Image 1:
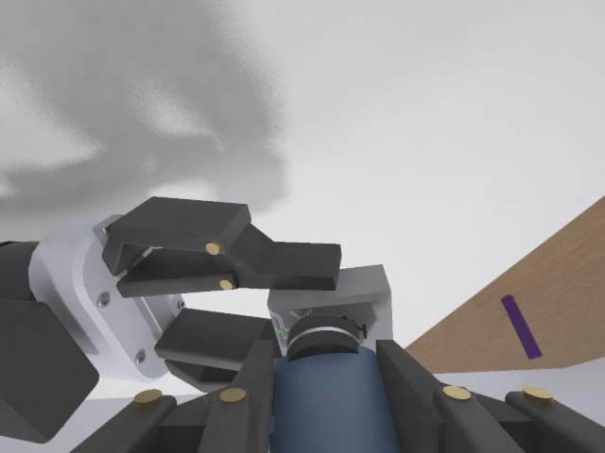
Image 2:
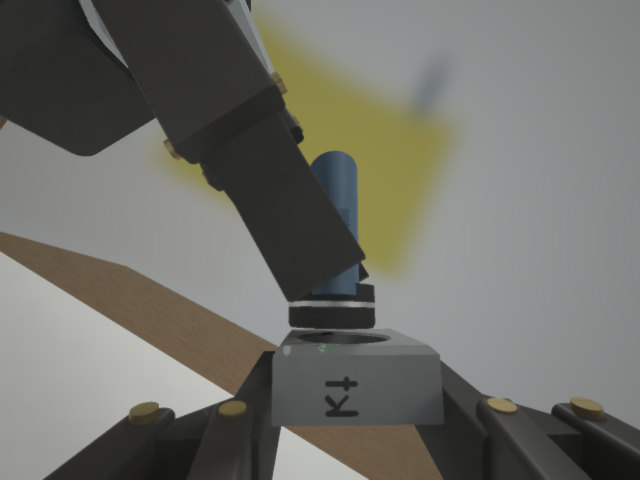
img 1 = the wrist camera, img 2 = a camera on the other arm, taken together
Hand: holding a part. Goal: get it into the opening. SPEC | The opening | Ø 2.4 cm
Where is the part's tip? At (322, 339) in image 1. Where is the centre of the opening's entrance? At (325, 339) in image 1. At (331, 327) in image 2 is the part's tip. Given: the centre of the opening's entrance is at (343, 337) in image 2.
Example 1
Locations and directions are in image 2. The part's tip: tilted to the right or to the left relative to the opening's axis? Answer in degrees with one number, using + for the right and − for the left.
-0.9
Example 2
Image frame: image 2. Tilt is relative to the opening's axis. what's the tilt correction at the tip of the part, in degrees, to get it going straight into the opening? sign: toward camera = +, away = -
-3.0°
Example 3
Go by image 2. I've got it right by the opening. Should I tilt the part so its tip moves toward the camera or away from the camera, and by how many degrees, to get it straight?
Tip away from the camera, 3.0°
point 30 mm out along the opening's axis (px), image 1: (328, 434)
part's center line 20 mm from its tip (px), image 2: (331, 254)
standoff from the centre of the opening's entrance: 2.7 mm
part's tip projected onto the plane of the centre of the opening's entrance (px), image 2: (331, 337)
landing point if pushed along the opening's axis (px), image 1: (322, 333)
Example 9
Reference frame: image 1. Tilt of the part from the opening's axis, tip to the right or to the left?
left
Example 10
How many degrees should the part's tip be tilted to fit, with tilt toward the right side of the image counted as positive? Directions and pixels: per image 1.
3.0°
